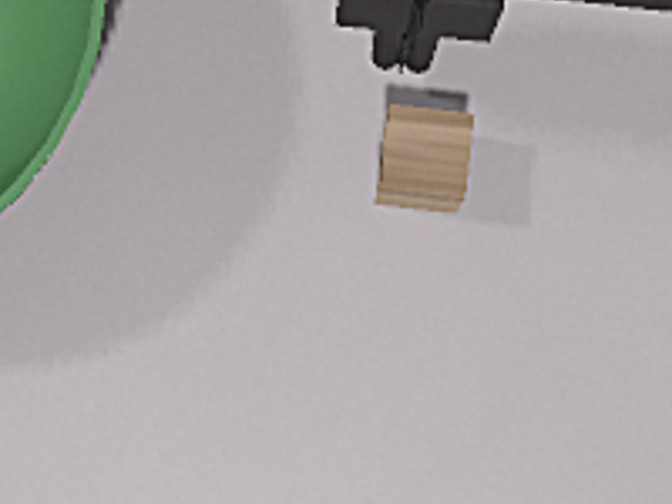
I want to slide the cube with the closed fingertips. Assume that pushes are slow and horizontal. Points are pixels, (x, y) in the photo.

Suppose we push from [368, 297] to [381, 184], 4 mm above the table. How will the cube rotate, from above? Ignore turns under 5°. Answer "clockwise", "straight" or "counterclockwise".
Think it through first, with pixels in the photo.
In the photo, it goes mostly up.
The center of mass is at [423, 160]. Projected to the push's height, it's at [421, 166].
The push's line passes left of the center of mass.
Pushing up, left of the center of mass, turns it clockwise.
Answer: clockwise
